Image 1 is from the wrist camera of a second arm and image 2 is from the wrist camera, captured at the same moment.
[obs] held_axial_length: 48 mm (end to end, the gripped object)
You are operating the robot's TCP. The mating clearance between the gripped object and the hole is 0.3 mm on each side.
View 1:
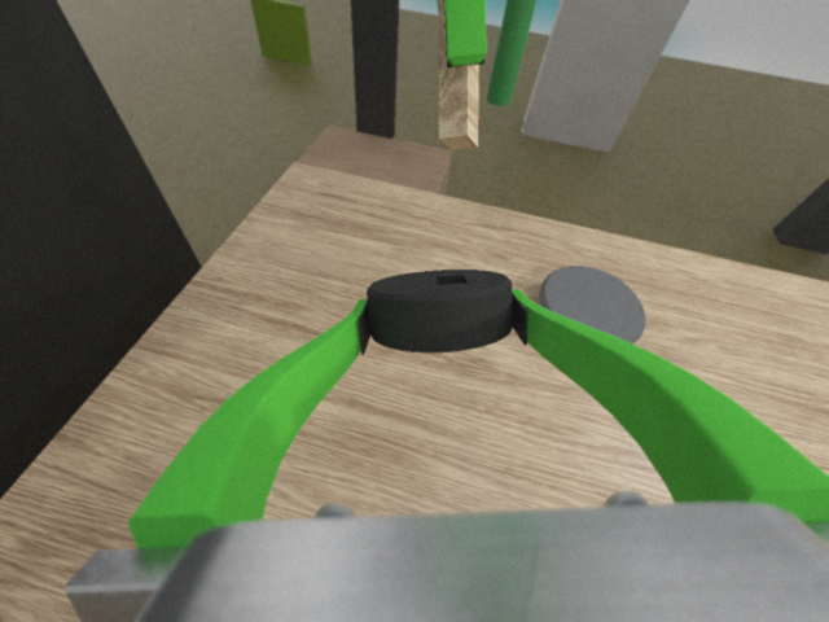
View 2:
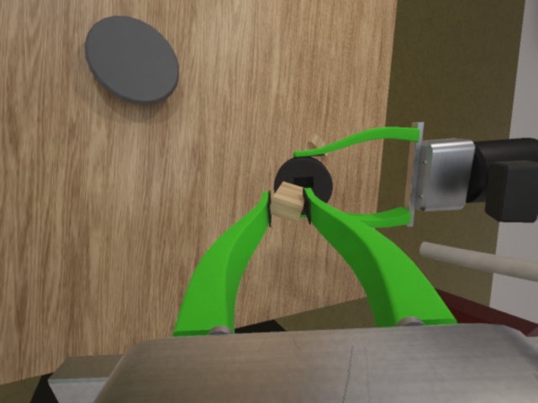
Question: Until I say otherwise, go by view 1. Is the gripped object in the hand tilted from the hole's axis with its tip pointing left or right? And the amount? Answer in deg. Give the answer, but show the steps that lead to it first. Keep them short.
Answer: Tip at (459, 143)
20 mm back along its center line: (459, 88)
If it were straight, that would be at (457, 87)
The difference has a component of 2.2 px right
At about 2.6 px/mm, that's 2.2 / 2.6 = 0.8 mm
Its back end leans asin(0.8 / 20) = 2° that way, so its tip points left
Answer: Left, 2°
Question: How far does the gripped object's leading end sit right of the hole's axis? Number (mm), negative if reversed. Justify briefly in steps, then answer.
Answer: Tip at (459, 143), hole at (451, 279)
Gap along the axis ≈ 53.5 mm
Pushed straight in, it lands at (464, 274)
Its miss has a component of 13.5 px right
Scale that way ≈ 2.37 px/mm
Offset = 13.5 / 2.37 = 5.7 mm
Answer: 5.7
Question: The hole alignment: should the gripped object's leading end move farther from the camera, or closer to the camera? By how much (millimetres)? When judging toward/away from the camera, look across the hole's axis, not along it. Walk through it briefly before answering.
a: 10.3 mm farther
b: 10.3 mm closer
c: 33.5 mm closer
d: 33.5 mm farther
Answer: View 1: tip at (459, 143), hole at (451, 279)
View 2: tip at (292, 191), hole at (303, 182)
Let g be the gap along the axis, d the offset away from view 1's camera, and s the offset to the right in view 1
s ≈ 5.7 mm
In view 1 it looks 54.4 mm out along the axis: 0.98 g + 0.17 d = 54.4
In view 2 it looks -9.3 mm across the axis (right is positive): -0.99 d + 0.16 s = -9.3
Solving: g = 53.7 mm, d = 10.3 mm
Answer: b
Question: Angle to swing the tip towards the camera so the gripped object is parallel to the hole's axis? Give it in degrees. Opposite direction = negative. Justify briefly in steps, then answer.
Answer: Tip at (459, 143)
20 mm back along its center line: (459, 88)
If it were straight, that would be at (457, 87)
The difference has a component of 1.3 px farther from the camera
At about 0.83 px/mm, that's 1.3 / 0.83 = 1.6 mm
Its back end leans asin(1.6 / 20) = 5° that way, so its tip points closer to the camera
Answer: -5
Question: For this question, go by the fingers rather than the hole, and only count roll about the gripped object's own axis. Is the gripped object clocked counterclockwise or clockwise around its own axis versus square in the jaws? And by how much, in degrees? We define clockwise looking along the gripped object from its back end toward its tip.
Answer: Clockwise, 20°
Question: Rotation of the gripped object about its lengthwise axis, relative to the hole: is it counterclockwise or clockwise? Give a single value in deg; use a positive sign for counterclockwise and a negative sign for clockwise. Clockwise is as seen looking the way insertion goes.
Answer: -20
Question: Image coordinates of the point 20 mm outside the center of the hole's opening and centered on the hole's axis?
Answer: (448, 230)
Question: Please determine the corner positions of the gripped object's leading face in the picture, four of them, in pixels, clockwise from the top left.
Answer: (439, 138), (467, 135), (478, 146), (452, 149)
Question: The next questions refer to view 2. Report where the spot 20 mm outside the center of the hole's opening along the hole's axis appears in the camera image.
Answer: (304, 188)
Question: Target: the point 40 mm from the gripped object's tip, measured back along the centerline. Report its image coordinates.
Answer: (286, 206)
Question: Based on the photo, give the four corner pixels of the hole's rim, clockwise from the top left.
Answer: (293, 177), (313, 176), (313, 187), (294, 188)
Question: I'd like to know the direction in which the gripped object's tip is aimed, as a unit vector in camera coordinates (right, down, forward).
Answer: [0.18, -0.27, 0.95]
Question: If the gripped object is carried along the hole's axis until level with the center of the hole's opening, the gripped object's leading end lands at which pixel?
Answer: (293, 177)
